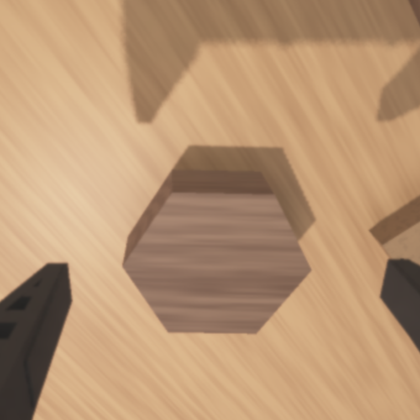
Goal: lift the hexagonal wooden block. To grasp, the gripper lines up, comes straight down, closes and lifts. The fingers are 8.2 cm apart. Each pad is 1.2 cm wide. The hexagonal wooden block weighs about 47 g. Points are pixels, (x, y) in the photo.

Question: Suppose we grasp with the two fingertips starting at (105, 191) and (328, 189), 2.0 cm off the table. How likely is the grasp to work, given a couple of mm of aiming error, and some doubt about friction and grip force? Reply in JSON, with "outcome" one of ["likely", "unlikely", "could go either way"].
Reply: {"outcome": "could go either way"}
